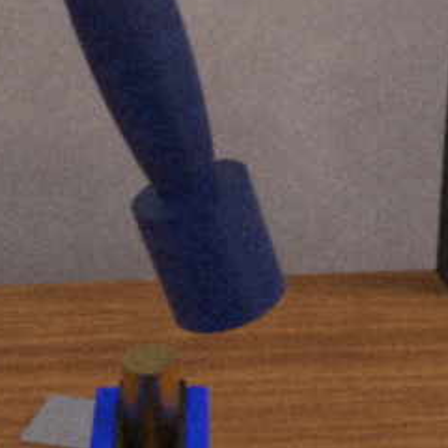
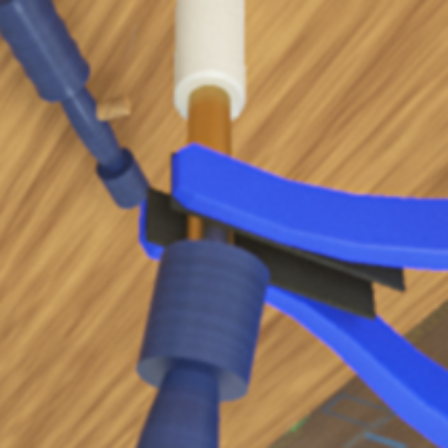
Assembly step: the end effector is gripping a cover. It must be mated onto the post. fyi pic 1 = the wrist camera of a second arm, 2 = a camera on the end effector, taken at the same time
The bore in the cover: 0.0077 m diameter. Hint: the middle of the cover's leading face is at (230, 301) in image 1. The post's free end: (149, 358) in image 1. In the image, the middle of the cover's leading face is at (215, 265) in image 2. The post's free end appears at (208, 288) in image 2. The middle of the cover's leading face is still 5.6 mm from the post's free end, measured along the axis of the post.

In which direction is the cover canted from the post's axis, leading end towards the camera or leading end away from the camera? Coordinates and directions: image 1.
towards
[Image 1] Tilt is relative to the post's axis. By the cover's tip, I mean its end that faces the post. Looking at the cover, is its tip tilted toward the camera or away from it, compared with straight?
toward
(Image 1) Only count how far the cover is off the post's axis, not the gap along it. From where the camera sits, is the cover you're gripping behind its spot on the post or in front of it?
Behind
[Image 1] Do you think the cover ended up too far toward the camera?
No
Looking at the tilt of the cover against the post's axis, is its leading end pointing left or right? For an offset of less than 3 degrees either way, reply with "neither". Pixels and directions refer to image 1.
right
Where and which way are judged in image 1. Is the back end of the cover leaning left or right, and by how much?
Left, 18°
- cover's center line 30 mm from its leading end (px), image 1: (152, 88)
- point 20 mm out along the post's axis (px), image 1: (144, 218)
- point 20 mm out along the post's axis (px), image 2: (208, 402)
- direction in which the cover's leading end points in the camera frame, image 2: [0.18, -0.95, 0.25]
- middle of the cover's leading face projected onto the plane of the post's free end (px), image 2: (215, 234)
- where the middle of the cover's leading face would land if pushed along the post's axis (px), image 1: (230, 338)
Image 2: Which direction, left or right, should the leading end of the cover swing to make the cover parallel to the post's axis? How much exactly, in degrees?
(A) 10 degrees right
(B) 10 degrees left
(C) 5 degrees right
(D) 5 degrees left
B
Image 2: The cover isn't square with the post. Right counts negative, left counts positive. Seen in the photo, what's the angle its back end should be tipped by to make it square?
-10°
